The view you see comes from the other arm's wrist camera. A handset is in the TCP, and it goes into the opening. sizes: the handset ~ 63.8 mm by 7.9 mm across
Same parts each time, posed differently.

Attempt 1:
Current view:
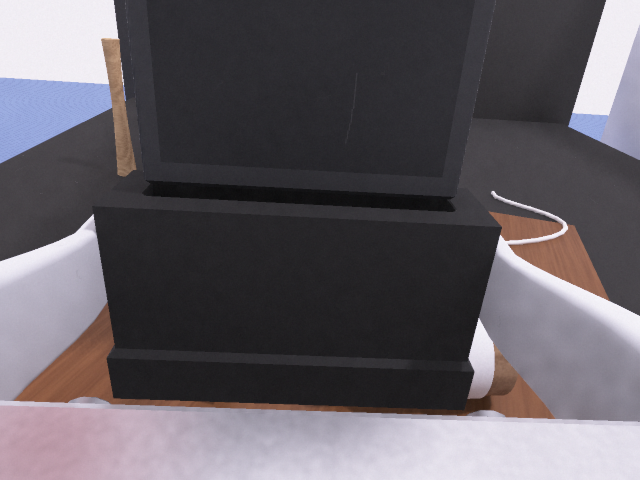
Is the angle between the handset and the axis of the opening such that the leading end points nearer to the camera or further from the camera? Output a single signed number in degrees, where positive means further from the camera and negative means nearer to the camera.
0
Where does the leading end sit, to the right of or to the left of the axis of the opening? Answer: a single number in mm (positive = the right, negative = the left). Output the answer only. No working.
0.0
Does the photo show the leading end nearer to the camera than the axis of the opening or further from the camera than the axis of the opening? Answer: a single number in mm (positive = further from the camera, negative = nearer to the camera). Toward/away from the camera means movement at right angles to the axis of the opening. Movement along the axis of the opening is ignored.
0.0
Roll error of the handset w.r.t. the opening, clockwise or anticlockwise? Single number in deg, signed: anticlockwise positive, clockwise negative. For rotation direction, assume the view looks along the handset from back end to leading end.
0
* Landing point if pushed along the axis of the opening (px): (302, 196)

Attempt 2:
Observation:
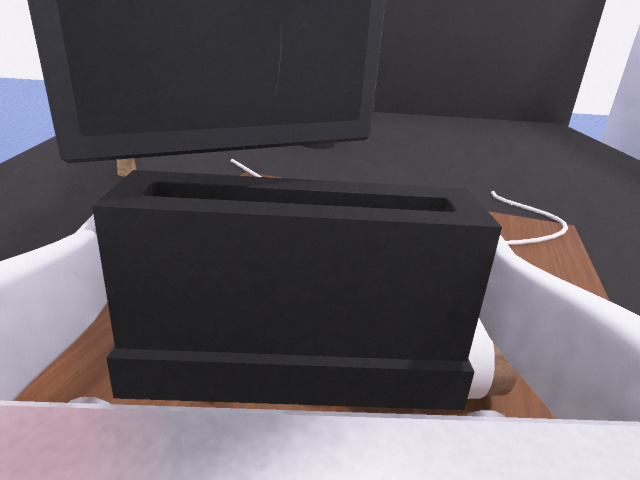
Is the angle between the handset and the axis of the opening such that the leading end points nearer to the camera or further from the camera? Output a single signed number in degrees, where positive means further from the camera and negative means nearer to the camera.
+2
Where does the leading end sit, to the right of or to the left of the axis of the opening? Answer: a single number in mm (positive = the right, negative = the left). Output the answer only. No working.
-14.7
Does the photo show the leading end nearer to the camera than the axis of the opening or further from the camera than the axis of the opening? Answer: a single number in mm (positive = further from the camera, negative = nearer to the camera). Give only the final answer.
+4.8
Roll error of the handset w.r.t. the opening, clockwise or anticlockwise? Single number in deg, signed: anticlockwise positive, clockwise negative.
+25
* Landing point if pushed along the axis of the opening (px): (233, 186)

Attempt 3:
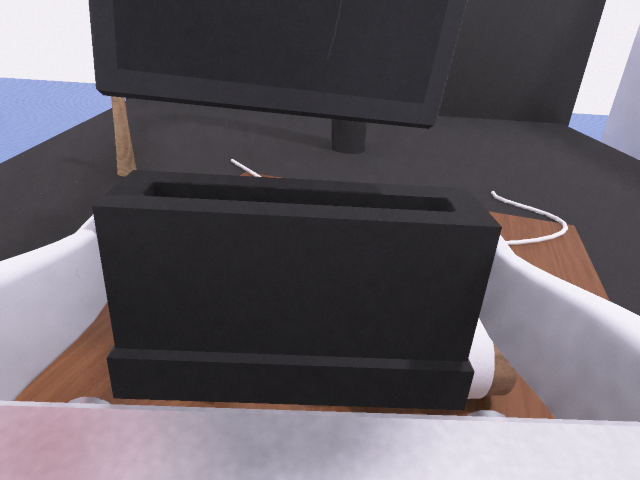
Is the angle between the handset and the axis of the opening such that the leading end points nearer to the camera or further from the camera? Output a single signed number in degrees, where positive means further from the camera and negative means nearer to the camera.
+3
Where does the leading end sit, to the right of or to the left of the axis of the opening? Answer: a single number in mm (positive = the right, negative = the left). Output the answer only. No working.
-5.8
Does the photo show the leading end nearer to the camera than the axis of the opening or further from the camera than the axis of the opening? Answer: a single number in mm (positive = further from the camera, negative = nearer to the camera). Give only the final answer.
-0.2
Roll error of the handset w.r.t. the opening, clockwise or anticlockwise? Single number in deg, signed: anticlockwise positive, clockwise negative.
+8
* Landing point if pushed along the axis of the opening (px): (274, 195)

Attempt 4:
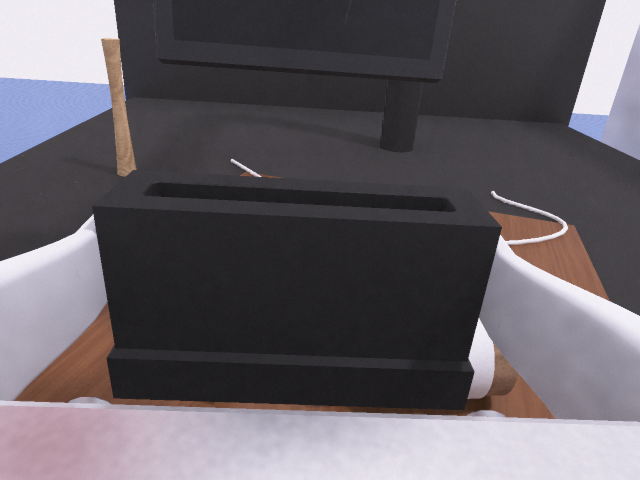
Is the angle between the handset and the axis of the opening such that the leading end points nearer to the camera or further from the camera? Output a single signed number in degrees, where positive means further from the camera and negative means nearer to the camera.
0
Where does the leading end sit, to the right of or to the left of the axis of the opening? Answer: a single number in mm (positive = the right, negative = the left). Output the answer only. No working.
-0.9
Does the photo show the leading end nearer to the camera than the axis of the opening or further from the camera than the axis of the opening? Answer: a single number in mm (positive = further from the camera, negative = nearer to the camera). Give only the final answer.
+19.8
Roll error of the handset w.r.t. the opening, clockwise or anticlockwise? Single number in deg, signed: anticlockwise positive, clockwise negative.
+5
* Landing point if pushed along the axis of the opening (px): (299, 168)

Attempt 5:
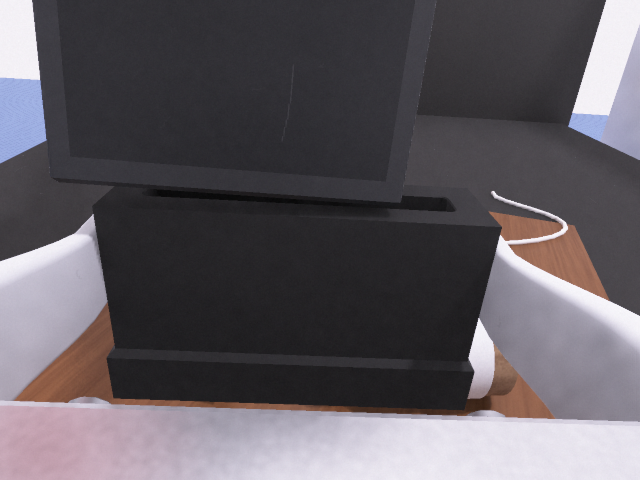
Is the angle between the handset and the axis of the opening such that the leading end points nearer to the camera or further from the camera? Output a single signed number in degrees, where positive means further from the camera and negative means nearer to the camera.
-5
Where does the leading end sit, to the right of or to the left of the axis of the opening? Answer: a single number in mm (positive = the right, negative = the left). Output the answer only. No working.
-13.3
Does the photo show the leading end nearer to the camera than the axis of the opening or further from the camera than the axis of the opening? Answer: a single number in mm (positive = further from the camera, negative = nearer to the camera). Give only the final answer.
-7.6
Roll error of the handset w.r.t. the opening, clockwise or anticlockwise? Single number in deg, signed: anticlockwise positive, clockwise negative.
+5
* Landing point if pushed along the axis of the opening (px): (235, 208)

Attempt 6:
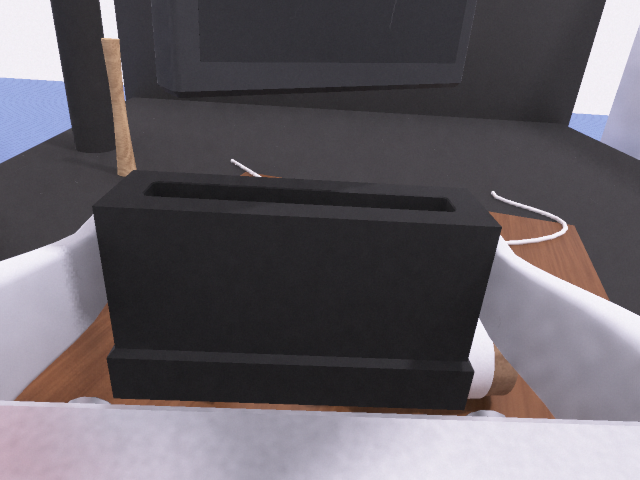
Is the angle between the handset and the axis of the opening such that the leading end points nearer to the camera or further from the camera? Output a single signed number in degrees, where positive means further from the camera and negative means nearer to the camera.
0
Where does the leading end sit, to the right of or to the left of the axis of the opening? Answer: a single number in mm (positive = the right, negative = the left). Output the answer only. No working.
+5.4
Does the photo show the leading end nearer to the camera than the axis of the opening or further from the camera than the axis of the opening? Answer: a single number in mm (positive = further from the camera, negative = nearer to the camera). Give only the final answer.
-3.5
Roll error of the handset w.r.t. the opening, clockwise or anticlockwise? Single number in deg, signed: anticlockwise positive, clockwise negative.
+35
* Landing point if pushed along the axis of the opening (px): (327, 203)

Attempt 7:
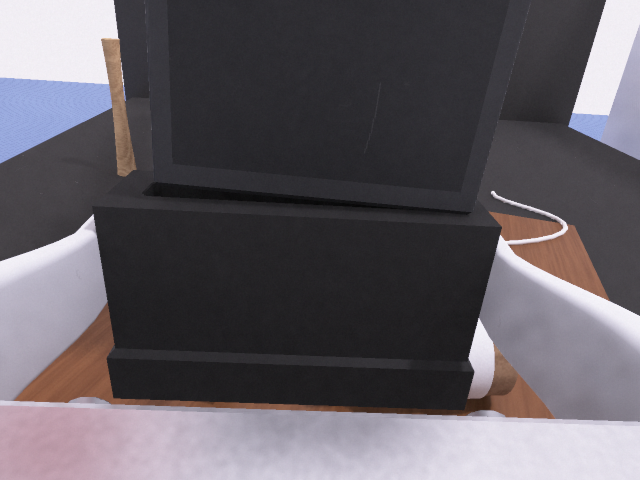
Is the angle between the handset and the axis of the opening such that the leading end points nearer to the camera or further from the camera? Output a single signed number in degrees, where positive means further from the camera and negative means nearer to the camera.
0
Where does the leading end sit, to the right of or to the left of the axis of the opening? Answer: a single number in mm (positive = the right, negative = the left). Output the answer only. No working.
+3.0
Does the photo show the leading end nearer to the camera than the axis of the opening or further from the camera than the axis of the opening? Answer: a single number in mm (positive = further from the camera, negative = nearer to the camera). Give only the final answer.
-3.2
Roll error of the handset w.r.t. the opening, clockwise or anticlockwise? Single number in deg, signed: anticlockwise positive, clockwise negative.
0
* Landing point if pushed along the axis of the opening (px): (316, 202)

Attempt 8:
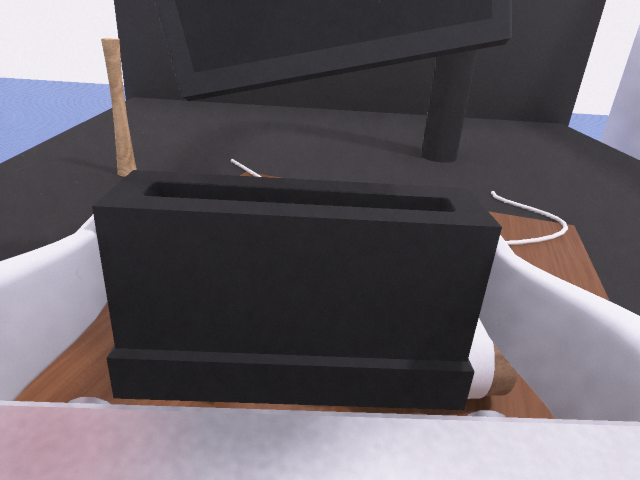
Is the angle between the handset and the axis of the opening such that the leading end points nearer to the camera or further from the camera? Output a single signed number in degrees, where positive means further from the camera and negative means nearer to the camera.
0
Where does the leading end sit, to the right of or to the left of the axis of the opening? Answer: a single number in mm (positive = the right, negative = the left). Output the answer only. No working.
+6.8
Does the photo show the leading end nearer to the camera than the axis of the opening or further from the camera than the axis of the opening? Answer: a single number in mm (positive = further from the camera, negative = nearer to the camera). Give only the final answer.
+4.5
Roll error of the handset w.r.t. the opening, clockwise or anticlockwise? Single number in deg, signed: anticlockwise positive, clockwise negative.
0
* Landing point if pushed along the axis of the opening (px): (333, 191)
